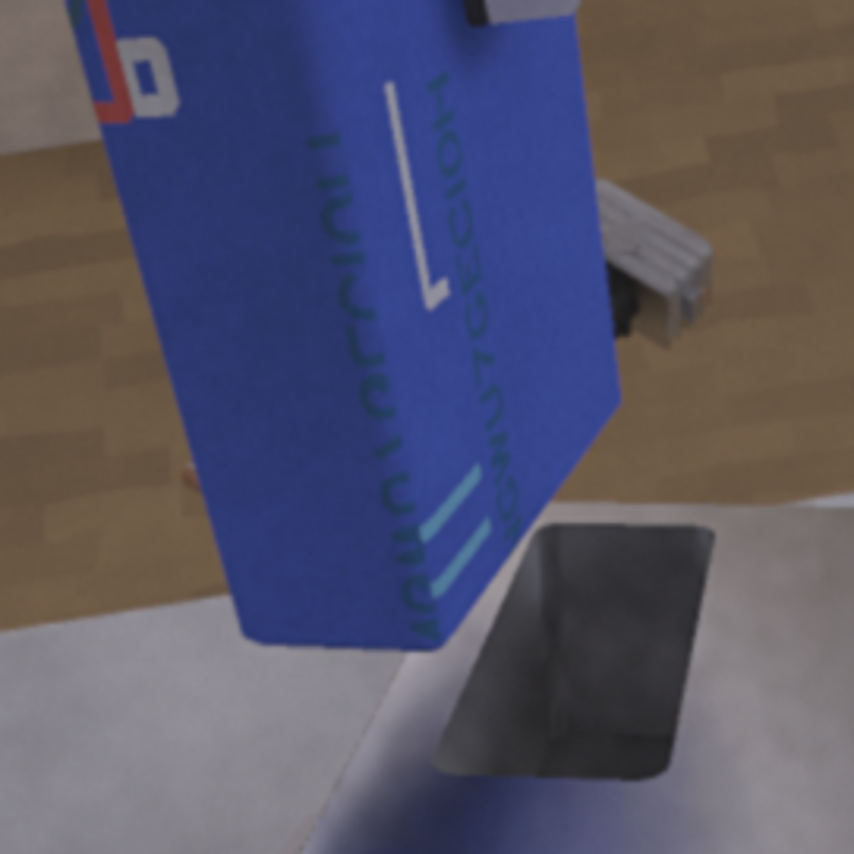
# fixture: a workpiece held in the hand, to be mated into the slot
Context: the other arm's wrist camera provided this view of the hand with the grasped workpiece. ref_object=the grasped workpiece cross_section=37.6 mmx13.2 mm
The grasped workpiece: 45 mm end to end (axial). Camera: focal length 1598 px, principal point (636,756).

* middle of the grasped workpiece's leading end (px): (455,512)
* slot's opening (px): (592,631)
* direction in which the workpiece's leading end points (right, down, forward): [0.11, 0.83, 0.54]
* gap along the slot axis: 9 mm
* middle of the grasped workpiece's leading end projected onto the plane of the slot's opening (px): (466,630)

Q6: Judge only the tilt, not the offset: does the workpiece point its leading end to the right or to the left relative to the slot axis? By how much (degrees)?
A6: 5° right

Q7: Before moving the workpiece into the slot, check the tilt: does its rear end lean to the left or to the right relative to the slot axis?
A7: left

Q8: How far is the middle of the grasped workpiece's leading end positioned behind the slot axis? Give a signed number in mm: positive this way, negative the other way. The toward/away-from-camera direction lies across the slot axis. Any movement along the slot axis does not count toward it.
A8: 2

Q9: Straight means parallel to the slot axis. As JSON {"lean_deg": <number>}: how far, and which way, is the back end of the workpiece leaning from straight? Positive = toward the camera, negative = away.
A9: {"lean_deg": 2}

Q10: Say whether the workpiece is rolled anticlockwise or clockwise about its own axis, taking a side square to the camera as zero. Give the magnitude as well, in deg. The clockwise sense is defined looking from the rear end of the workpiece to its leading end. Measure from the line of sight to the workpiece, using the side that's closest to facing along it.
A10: 25° clockwise

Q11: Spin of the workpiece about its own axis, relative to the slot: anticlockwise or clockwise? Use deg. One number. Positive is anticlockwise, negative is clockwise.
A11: -9

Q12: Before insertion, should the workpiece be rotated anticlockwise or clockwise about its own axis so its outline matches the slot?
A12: anticlockwise
